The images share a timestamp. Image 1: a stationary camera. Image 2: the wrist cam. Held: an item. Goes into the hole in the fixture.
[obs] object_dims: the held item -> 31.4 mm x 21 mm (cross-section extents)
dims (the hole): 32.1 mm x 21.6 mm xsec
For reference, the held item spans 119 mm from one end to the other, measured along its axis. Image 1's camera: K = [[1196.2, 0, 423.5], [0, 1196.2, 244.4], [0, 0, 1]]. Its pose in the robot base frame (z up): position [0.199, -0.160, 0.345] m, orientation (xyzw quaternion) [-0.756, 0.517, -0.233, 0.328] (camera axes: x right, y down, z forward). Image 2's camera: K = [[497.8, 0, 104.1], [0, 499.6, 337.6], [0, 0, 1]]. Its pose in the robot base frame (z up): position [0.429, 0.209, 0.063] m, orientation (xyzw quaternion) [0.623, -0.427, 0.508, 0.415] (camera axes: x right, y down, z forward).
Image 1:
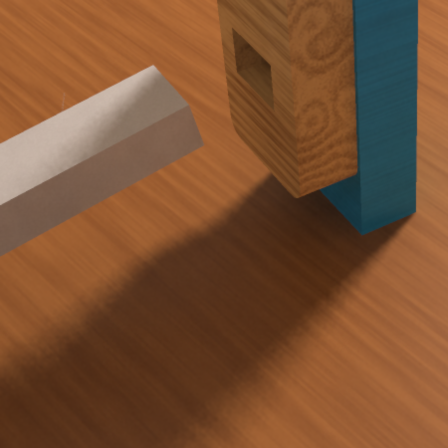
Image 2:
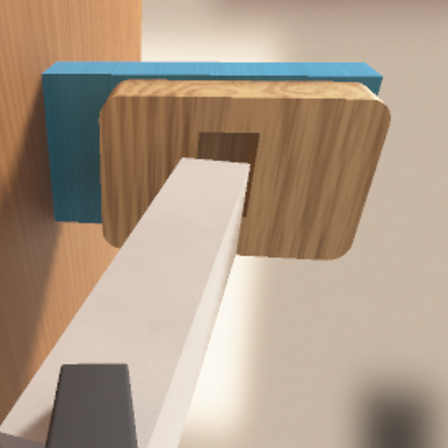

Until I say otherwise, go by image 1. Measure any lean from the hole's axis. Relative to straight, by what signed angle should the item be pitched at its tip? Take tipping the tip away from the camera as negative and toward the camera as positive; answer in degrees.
-6°
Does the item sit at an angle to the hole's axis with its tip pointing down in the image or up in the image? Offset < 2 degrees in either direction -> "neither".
Up
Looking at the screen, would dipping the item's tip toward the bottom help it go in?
Yes
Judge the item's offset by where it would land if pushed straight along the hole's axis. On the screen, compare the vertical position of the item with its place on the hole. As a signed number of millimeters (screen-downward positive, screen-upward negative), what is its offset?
+3.7 mm
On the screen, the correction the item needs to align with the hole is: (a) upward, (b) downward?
(a) upward
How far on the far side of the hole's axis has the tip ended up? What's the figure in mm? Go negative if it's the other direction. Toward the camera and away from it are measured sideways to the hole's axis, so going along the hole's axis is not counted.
4.0
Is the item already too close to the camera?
No
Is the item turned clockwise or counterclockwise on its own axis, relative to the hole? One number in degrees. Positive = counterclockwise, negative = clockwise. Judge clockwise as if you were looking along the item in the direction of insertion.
0
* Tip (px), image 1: (178, 104)
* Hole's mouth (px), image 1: (253, 68)
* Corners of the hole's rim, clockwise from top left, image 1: (231, 26), (270, 65), (274, 111), (236, 72)
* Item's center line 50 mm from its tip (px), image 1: (62, 166)
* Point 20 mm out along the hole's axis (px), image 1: (207, 84)
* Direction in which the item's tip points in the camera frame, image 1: [0.82, -0.50, 0.29]
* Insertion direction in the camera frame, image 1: [0.83, -0.37, 0.42]
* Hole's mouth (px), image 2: (223, 176)
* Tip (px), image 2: (210, 208)
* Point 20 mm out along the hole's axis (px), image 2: (225, 197)
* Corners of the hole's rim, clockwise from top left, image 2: (199, 131), (260, 133), (246, 217), (191, 214)
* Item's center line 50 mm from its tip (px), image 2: (175, 286)
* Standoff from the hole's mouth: 32.4 mm
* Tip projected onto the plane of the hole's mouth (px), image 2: (209, 173)
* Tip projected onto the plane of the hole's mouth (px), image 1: (253, 78)
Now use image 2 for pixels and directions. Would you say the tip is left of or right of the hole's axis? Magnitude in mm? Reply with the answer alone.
Left, 5.1 mm
